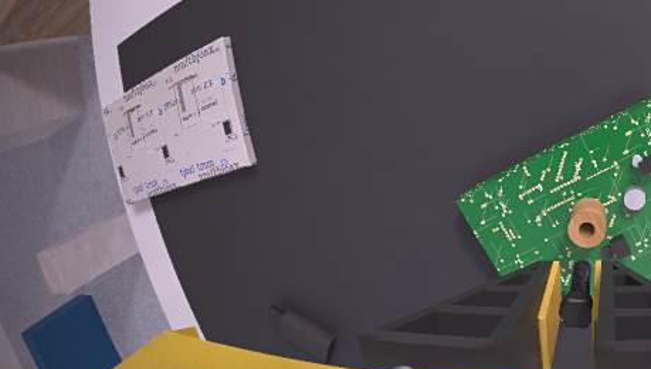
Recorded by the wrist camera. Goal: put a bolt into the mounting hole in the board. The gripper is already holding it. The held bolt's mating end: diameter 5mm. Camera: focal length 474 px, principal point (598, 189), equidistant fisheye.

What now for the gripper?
It's lined up and straight, so guide it straight in.
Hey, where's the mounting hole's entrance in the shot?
(586, 230)
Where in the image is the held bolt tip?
(582, 267)
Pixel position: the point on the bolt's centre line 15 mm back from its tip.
(579, 294)
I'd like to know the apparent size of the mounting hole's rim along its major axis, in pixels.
17
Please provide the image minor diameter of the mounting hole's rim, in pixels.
15
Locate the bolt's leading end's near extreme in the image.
(583, 259)
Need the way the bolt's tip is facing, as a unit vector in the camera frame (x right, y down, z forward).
[0.02, -0.28, 0.96]
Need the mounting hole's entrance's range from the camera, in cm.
15.6 cm
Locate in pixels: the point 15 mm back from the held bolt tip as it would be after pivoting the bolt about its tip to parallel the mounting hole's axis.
(579, 294)
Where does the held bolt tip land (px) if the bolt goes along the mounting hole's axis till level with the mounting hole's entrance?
(587, 229)
